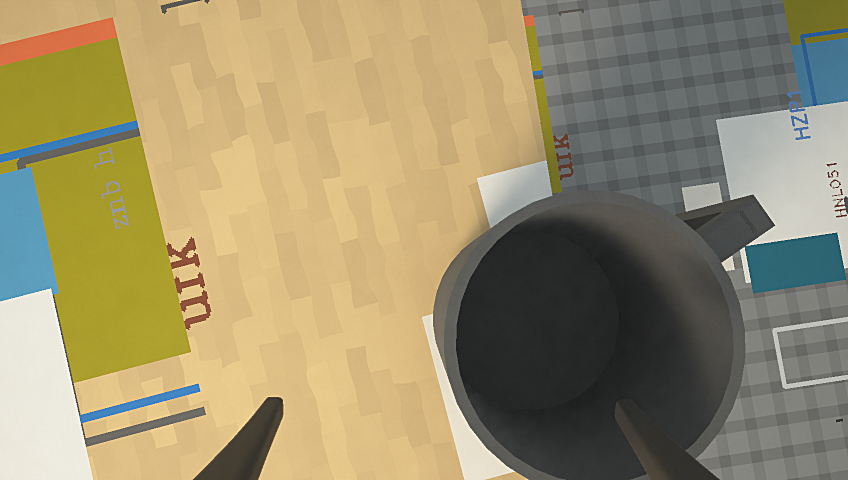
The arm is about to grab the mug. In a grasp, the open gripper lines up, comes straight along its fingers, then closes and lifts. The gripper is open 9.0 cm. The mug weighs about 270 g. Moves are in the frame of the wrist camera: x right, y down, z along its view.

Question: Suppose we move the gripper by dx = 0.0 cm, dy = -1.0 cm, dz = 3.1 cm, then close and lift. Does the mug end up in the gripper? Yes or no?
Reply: Yes
